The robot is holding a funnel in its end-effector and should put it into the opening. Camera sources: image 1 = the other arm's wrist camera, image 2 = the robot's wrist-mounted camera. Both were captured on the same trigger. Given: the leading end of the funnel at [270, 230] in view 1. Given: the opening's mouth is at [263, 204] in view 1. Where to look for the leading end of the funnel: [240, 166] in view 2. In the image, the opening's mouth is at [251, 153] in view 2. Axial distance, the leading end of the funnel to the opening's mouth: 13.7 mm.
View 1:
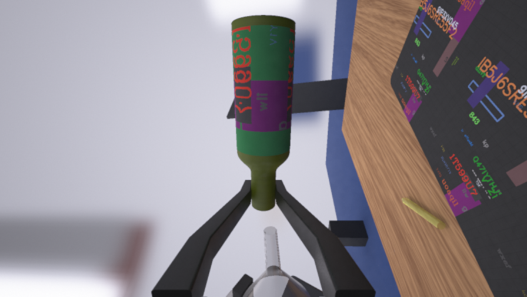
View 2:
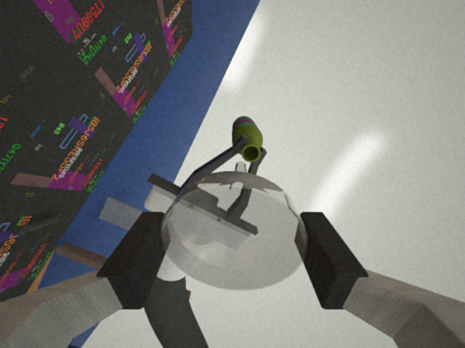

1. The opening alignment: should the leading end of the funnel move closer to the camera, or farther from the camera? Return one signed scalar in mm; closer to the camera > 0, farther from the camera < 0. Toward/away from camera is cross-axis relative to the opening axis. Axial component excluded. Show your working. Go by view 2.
View 2: leading end at [240, 166], opening at [251, 153]
View 1: leading end at [270, 230], opening at [263, 204]
Let g be the gap along the axis, d the offset away from view 2's camera, and s the offset to the right in view 2
s ≈ -10.3 mm
In view 2 it looks 7.3 mm out along the axis: 0.35 g + 0.93 d + 0.09 s = 7.3
In view 1 it looks 16.9 mm out along the axis: 0.83 g + 0.39 d - 0.4 s = 16.9
Solving: g = 13.7 mm, d = 3.7 mm
So: 3.7
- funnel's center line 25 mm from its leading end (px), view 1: [272, 260]
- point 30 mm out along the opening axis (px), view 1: [263, 239]
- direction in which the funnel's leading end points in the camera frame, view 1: [-0.08, -0.96, -0.27]
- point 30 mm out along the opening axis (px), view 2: [255, 167]
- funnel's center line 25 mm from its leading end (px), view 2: [239, 181]
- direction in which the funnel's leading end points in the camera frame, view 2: [0.09, -0.44, 0.89]
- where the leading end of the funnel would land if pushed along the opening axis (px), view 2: [240, 159]
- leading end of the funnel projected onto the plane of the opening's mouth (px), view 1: [270, 213]
